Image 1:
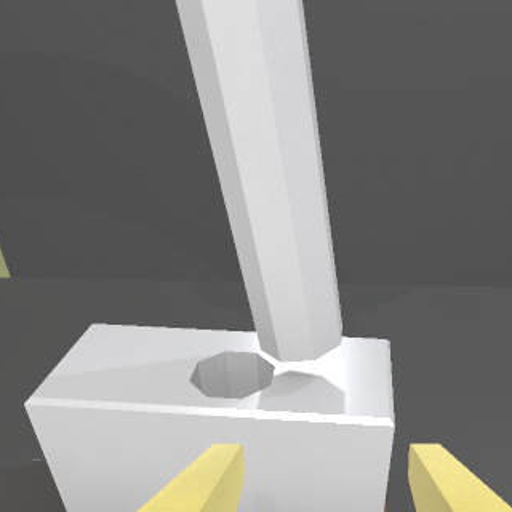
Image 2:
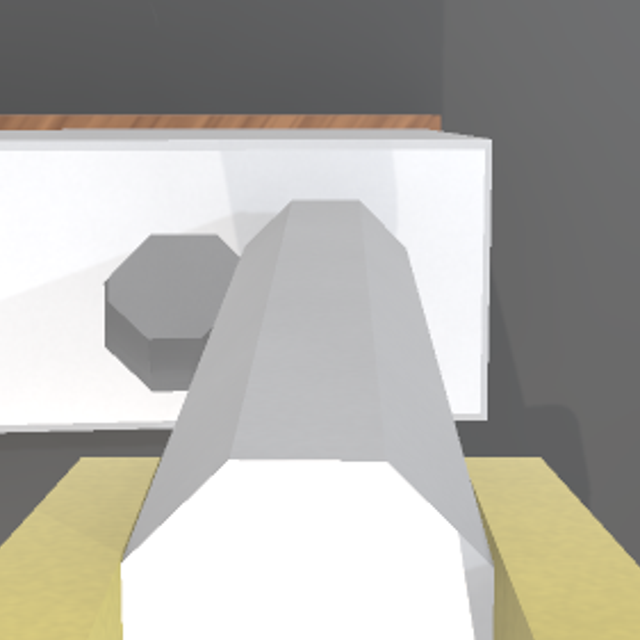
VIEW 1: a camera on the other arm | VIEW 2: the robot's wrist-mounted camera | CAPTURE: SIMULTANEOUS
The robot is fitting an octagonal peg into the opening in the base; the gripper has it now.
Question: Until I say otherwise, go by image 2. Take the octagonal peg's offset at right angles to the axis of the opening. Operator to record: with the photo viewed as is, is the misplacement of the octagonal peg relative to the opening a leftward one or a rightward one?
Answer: Rightward
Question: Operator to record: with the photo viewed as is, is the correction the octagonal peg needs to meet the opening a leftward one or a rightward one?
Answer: Leftward
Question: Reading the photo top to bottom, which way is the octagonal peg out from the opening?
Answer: Toward the top
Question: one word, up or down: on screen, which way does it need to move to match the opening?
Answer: down
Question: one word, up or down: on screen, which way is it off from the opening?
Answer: up
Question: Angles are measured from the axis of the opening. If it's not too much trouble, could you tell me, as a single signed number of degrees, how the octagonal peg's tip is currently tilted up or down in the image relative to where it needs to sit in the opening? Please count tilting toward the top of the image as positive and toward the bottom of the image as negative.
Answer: +3°
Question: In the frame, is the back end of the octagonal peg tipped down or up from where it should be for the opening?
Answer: down
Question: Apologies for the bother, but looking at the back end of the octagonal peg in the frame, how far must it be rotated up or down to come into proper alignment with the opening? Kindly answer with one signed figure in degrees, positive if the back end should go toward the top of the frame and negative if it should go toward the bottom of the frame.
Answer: +3°
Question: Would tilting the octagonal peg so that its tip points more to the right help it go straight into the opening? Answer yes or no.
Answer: no
